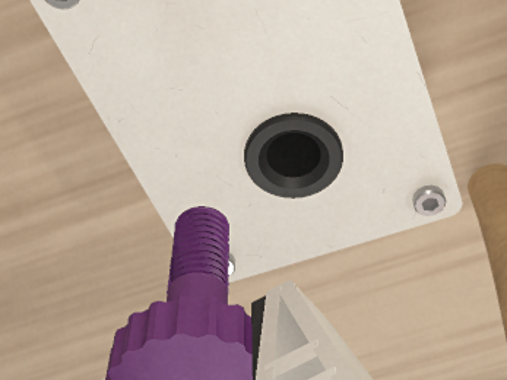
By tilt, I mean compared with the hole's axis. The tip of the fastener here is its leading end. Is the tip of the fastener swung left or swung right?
It's swung left.

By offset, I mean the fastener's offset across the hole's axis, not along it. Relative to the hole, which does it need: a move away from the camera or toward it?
away

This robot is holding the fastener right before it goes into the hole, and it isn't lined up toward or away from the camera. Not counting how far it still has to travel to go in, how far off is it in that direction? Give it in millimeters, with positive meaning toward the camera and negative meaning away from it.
+2 mm

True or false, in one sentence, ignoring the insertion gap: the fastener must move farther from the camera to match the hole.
True, it must move farther from the camera.

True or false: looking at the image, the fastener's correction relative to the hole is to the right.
True
